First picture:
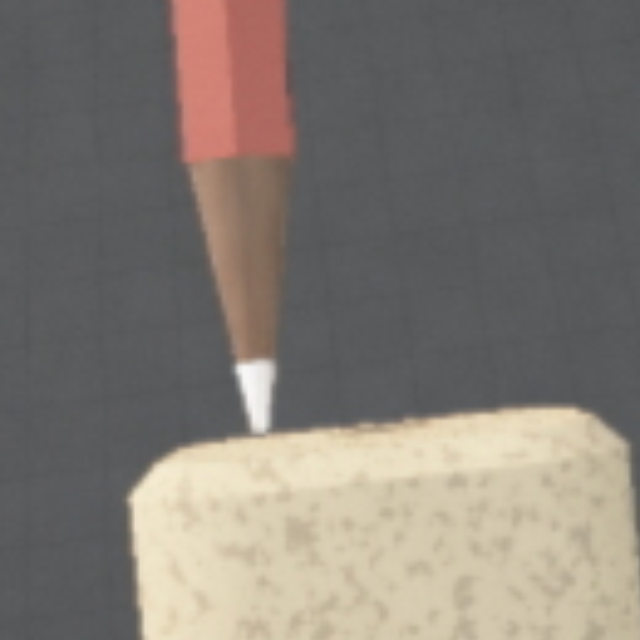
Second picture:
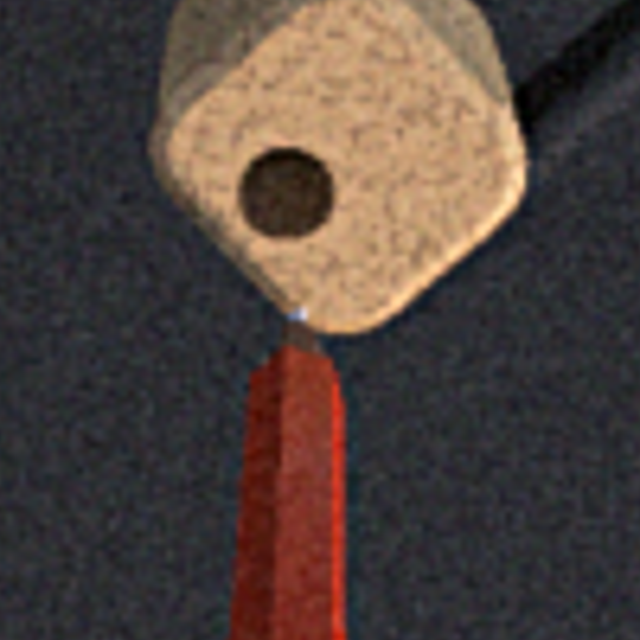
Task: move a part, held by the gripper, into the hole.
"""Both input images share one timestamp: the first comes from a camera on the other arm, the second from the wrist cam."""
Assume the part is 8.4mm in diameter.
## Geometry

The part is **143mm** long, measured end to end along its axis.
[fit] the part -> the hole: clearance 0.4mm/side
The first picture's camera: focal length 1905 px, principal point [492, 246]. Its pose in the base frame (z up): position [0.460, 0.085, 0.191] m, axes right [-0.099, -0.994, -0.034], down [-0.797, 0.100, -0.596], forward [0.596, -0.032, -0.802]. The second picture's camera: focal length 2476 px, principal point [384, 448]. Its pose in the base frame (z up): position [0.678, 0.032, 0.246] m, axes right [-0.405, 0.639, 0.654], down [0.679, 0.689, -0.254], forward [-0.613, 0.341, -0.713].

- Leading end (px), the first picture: [260, 430]
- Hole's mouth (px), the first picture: [394, 427]
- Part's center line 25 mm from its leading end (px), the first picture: [234, 73]
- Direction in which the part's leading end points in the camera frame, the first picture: [0.08, 1.00, -0.04]
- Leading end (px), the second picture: [298, 313]
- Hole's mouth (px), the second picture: [286, 194]
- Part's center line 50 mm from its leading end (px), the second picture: [290, 547]
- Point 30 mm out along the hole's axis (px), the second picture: [286, 315]
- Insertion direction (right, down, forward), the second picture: [-0.04, -0.42, 0.91]
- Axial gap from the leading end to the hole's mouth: 0 mm
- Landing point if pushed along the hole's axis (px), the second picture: [298, 311]
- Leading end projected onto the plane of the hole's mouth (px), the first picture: [261, 437]
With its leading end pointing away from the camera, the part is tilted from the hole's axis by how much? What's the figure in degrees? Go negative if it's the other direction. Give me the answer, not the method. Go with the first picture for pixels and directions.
0
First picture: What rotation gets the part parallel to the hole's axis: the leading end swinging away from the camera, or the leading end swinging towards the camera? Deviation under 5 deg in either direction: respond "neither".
neither
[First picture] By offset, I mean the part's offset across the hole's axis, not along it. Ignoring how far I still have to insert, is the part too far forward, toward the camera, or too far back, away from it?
It's too far back.
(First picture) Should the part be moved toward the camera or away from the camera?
toward the camera
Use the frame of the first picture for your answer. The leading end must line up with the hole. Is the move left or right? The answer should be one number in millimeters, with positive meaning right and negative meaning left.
+9
